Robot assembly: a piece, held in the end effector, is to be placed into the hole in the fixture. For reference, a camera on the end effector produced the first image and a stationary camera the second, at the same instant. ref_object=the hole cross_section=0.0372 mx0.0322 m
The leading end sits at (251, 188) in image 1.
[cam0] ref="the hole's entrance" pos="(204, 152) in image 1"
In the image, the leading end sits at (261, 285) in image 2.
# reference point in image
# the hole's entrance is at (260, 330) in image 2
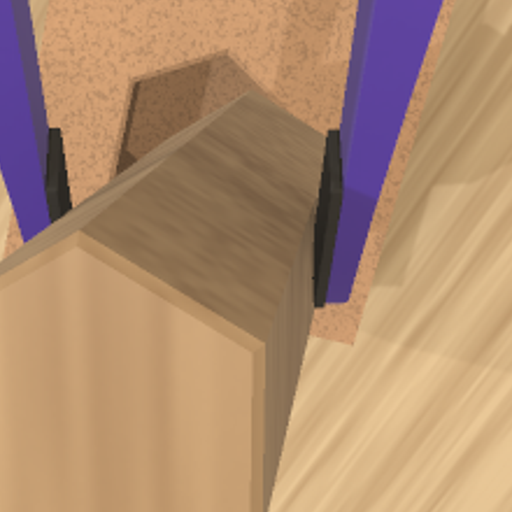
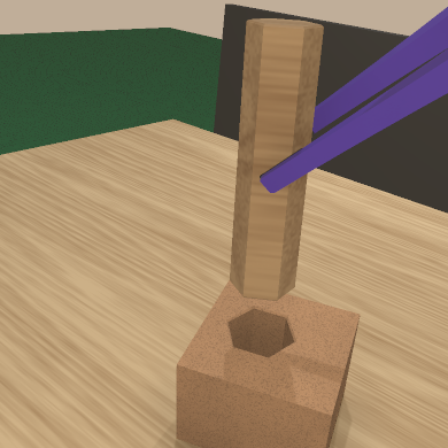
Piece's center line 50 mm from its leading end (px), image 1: (212, 247)
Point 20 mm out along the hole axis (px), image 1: (205, 165)
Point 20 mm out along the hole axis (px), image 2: (263, 301)
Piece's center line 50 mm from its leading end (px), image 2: (270, 190)
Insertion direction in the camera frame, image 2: [-0.06, 0.87, 0.49]
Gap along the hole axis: 36 mm
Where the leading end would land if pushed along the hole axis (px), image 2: (256, 340)
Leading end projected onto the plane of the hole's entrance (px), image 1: (243, 160)
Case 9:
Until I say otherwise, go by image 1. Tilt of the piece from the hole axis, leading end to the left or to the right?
Right
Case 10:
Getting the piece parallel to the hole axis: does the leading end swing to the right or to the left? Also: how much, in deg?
Left, 8°
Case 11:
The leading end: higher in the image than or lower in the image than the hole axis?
Lower
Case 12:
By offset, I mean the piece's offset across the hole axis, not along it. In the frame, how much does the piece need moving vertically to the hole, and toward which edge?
2 mm, toward the top edge
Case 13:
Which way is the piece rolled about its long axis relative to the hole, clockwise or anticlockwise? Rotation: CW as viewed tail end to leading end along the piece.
Anticlockwise
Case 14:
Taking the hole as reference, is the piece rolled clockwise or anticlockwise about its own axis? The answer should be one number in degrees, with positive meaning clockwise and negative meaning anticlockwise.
-14
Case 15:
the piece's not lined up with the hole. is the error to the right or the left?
to the right
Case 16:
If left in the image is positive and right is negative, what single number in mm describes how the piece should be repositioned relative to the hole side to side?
+8 mm
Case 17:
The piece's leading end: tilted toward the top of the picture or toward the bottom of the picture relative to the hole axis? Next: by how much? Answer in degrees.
Up, 1°
